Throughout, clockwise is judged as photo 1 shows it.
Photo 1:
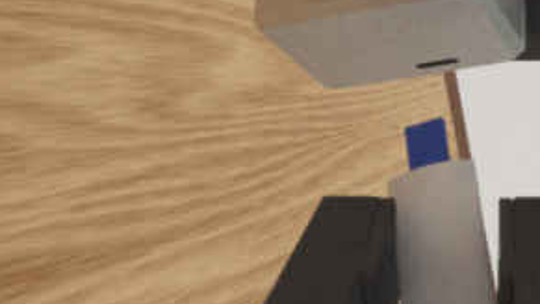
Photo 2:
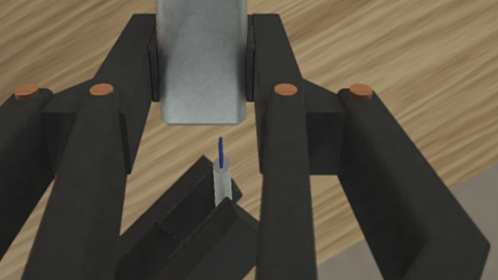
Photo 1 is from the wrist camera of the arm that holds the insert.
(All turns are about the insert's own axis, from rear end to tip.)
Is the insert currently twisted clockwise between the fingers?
No
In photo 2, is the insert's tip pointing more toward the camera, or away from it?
Toward
